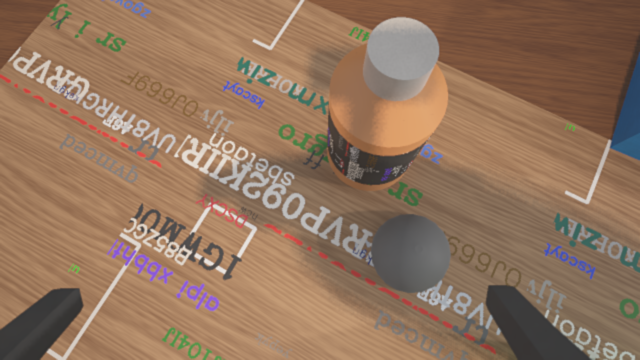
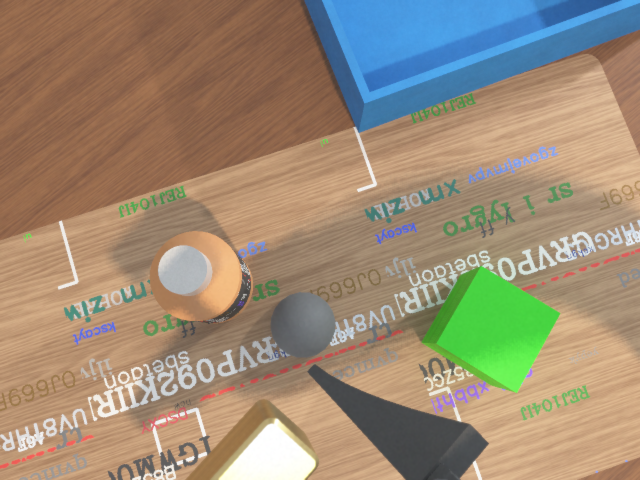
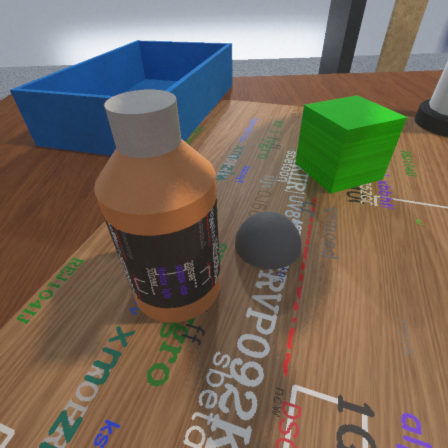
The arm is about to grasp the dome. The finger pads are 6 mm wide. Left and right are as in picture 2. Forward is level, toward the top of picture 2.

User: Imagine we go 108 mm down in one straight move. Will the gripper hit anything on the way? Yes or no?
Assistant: No
